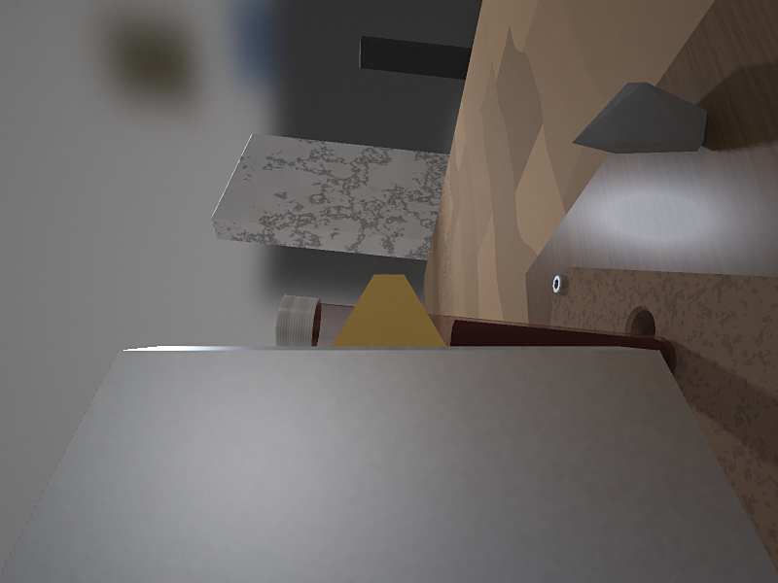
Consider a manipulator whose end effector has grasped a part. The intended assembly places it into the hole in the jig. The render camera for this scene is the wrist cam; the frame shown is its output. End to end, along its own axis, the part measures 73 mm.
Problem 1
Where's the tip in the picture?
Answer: [662, 359]
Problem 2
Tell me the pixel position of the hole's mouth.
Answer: [639, 331]
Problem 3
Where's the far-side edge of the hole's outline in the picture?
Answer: [626, 331]
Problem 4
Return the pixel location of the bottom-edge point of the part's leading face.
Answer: [661, 379]
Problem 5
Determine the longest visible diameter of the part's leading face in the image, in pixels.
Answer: 41 px
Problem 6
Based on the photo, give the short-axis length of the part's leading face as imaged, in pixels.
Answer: 26 px
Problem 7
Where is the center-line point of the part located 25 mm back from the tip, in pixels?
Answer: [533, 346]
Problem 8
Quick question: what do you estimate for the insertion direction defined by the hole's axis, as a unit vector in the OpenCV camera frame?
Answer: [0.99, 0.10, 0.02]
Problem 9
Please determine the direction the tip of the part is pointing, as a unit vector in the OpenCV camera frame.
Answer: [0.99, 0.10, 0.02]
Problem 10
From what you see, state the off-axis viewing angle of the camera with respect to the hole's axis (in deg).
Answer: 60 degrees
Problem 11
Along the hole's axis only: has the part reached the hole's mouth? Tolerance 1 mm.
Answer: yes
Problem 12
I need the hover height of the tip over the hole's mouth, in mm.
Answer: 0.2 mm
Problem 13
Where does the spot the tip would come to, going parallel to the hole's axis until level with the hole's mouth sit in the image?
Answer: [663, 359]
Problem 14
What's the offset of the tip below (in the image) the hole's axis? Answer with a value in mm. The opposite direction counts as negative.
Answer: 5.0
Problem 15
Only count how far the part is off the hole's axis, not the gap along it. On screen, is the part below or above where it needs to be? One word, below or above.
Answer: below
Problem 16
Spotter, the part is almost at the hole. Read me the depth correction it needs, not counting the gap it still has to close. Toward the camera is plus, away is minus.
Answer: -8.6 mm
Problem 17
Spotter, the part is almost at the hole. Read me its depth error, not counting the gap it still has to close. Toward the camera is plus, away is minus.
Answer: +8.6 mm
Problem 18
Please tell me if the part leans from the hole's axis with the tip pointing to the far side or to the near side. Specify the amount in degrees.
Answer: 0 degrees
